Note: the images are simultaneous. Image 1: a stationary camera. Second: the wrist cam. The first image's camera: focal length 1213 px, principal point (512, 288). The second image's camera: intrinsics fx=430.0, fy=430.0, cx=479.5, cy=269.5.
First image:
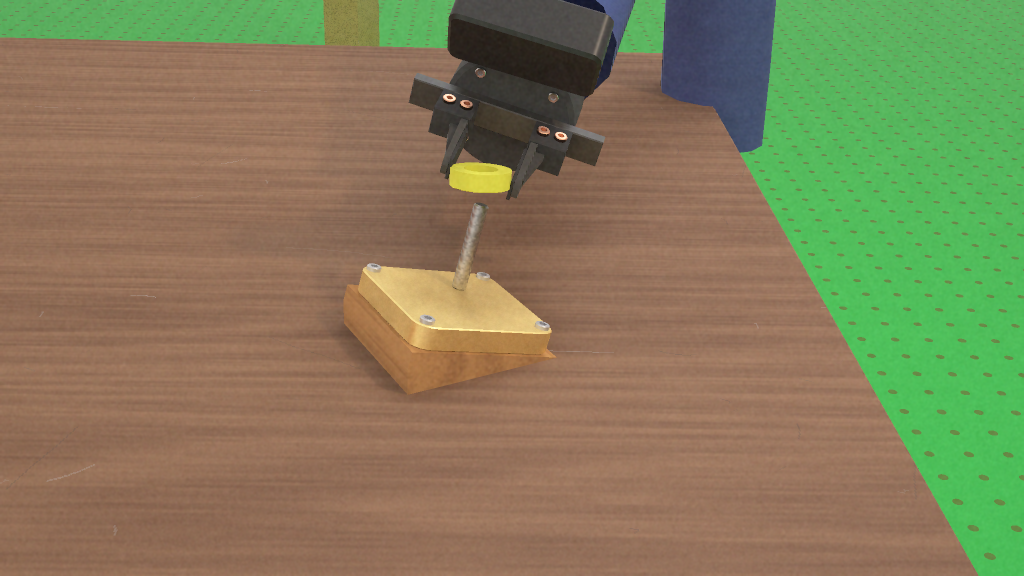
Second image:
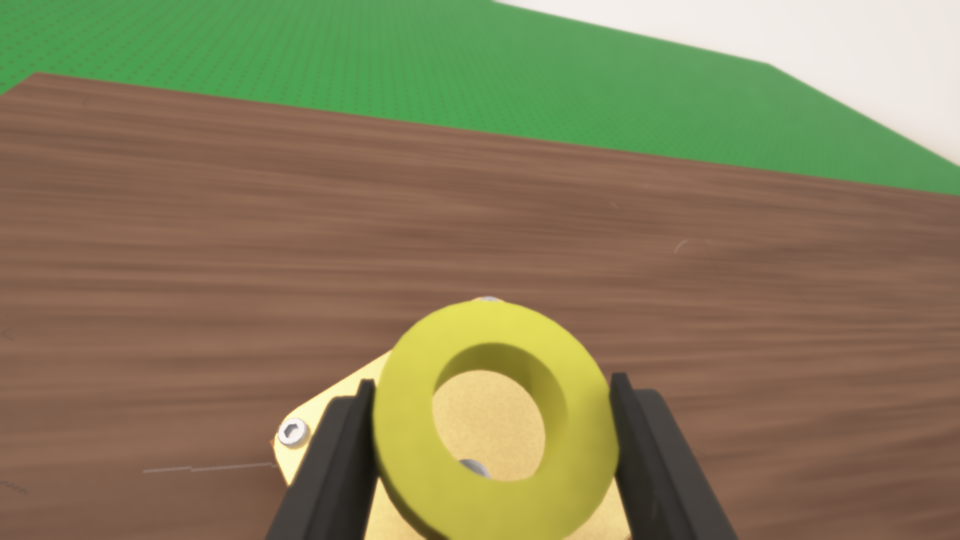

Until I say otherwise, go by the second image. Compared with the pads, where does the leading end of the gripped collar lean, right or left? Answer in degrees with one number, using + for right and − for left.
-14
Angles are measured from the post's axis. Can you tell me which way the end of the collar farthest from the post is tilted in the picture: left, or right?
Right
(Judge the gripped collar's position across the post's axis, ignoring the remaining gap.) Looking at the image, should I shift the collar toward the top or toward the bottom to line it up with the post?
Shift it toward the bottom of the image.
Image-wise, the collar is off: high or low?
High
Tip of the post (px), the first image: (481, 204)
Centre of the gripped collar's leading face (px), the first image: (480, 186)
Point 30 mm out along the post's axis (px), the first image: (500, 137)
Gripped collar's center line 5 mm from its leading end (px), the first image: (480, 174)
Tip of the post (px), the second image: (466, 484)
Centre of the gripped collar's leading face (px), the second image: (485, 428)
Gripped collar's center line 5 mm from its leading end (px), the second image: (495, 413)
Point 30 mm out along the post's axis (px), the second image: (460, 388)
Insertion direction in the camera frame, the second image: [-0.01, 0.62, 0.78]
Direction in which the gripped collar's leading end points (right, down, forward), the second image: [-0.21, 0.60, 0.77]
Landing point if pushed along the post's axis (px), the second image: (484, 449)
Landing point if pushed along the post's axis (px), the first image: (474, 205)
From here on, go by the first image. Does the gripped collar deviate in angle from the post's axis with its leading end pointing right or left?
Right
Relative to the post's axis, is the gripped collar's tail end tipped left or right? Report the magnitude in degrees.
11 deg left
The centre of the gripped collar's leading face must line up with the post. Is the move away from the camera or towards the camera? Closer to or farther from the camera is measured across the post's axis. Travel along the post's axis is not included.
Away
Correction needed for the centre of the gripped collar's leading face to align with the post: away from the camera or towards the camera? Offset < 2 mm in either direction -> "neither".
Away
